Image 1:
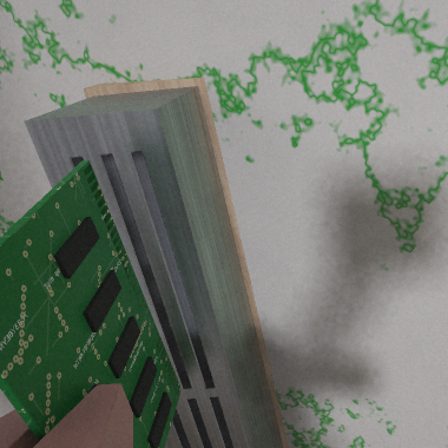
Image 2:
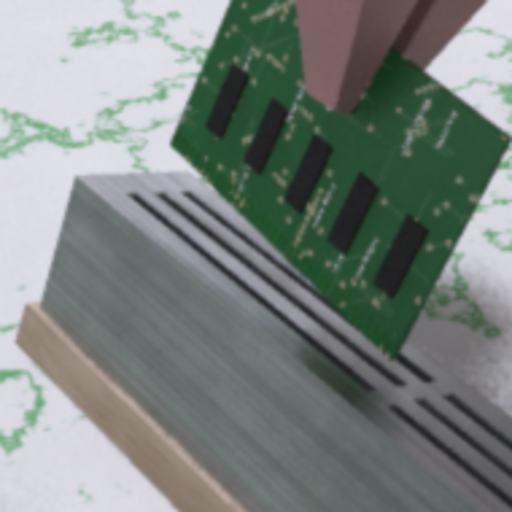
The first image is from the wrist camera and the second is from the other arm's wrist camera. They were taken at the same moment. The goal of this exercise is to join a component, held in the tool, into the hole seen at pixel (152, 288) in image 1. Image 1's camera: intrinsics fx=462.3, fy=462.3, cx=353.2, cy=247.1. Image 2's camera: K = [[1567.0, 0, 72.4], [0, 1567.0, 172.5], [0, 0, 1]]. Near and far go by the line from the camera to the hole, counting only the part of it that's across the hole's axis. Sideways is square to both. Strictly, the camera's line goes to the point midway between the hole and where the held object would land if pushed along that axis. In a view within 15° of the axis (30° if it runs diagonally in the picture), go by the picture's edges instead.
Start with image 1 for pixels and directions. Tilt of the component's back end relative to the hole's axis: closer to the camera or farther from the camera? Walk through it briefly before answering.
Leading end at (140, 294)
20 mm back along its center line: (113, 349)
If it were straight, that would be at (105, 343)
The difference has a component of 2.2 px farther from the camera
At about 3.33 px/mm, that's 2.2 / 3.33 = 0.7 mm
Its back end leans asin(0.7 / 20) = 2° that way, so its leading end points closer to the camera
So: farther
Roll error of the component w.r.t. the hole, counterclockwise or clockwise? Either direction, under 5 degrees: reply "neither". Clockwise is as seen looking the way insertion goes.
neither
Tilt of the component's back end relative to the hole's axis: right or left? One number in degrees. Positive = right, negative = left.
6
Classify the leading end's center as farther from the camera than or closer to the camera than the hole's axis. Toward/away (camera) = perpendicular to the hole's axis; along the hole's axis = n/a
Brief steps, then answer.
Image 1: leading end at (140, 294), hole at (152, 288)
Image 2: leading end at (272, 244), hole at (270, 280)
Let g be the gap along the axis, d the offset away from image 1's camera, and s the offset to the right in image 1
s ≈ -1.6 mm
In image 1 it looks 2.7 mm out along the axis: 0.63 g + 0.77 d + 0.01 s = 2.7
In image 2 it looks 7.0 mm out along the axis: 0.92 g - 0.4 d + 0.03 s = 7.0
Solving: g = 6.8 mm, d = -2.0 mm
So: closer
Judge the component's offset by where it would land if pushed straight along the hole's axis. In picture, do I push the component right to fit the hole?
Yes
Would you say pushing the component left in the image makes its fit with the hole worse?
Yes
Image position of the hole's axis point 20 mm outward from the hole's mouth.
(121, 333)
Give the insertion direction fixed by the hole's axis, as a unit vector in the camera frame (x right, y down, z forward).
[-0.01, -0.47, 0.88]
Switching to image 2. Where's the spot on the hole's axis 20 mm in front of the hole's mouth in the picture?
(300, 190)
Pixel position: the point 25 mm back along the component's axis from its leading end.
(323, 136)
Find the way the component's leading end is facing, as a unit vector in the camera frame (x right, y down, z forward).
[-0.34, 0.85, 0.41]
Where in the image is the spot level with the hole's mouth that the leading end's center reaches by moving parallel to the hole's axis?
(262, 274)
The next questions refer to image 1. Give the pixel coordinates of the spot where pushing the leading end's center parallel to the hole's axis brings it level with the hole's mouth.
(150, 280)
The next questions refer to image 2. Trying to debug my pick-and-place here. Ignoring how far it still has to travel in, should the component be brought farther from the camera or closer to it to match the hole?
Closer
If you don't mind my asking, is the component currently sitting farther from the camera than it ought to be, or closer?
farther
